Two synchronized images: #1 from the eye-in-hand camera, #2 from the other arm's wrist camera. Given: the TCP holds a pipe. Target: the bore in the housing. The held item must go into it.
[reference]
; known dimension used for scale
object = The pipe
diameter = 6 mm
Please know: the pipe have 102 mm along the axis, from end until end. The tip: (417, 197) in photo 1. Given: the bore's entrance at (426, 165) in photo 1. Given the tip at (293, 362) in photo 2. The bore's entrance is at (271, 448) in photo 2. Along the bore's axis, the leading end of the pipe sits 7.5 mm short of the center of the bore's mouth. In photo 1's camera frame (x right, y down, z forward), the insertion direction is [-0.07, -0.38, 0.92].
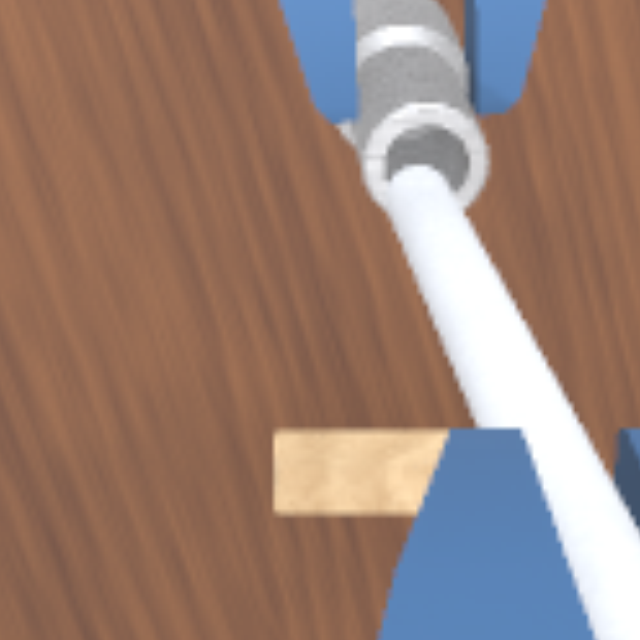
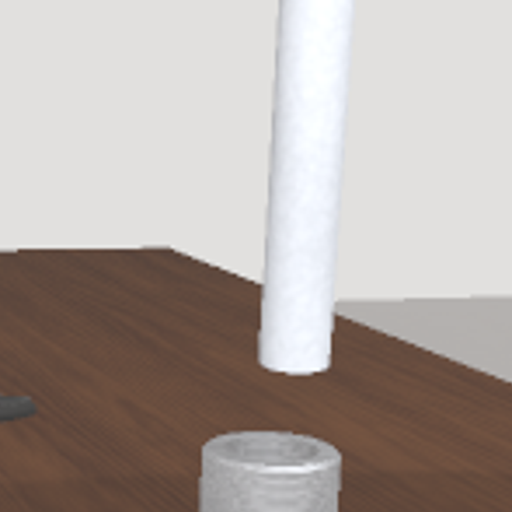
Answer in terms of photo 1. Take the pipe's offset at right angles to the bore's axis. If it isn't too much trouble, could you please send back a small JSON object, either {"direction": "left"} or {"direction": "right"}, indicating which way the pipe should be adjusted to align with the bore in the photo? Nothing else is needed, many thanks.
{"direction": "right"}
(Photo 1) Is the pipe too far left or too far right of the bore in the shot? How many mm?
Left, 1.6 mm
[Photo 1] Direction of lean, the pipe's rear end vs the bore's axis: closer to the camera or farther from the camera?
Closer
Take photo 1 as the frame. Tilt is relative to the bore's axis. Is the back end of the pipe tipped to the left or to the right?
right
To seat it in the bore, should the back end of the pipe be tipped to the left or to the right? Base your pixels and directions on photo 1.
left
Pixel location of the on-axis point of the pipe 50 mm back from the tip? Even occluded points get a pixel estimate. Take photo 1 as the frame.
(500, 369)
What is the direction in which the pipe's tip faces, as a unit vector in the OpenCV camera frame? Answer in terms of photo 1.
[-0.08, -0.29, 0.95]
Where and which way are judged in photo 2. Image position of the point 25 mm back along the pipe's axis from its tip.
(313, 62)
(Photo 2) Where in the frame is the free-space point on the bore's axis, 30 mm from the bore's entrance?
(292, 92)
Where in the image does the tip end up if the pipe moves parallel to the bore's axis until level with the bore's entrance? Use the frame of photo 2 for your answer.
(288, 447)
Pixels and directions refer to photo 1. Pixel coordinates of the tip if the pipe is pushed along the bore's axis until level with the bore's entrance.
(409, 170)
